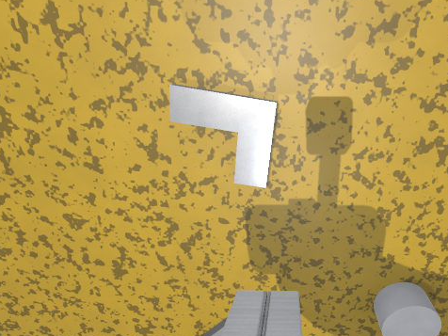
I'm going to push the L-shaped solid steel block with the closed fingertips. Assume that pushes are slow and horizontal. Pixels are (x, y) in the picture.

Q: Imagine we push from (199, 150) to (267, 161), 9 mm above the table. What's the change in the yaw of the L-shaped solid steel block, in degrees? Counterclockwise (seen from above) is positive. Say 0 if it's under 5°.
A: 34

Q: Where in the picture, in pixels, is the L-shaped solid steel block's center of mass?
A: (235, 128)

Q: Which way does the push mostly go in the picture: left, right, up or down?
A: right
